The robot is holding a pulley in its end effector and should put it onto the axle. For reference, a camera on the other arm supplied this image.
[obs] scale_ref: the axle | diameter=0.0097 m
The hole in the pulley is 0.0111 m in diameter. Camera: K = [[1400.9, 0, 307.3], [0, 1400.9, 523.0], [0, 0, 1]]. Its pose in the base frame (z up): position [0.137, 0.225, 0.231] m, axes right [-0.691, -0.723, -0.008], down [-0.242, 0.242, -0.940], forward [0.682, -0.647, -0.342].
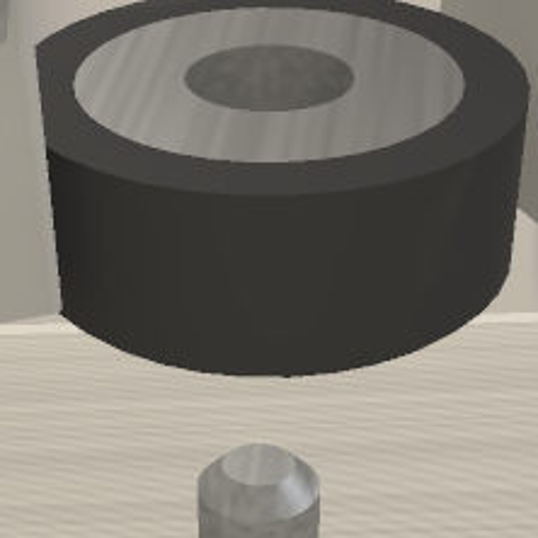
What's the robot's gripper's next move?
Tilt the pulley's rear end 2.1° away from the camera, pivoting on its leading end. Move the pulley 1 mm left and 2 mm toward the camera. Then push it straight on.
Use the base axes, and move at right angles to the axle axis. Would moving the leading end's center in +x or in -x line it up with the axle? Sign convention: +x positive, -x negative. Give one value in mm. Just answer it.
-1
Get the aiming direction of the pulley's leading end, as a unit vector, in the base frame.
[0.25, -0.22, -0.94]
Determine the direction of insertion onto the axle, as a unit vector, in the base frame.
[0.24, -0.19, -0.95]
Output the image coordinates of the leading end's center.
x=271, y=251
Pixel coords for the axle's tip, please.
x=258, y=464
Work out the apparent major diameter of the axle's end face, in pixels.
73 px
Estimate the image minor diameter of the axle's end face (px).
42 px
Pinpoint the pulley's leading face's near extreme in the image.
x=272, y=384
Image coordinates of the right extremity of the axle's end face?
x=295, y=464
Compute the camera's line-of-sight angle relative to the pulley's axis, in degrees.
61.3°
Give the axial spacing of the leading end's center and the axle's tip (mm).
17 mm
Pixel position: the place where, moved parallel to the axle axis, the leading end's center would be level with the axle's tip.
x=271, y=452
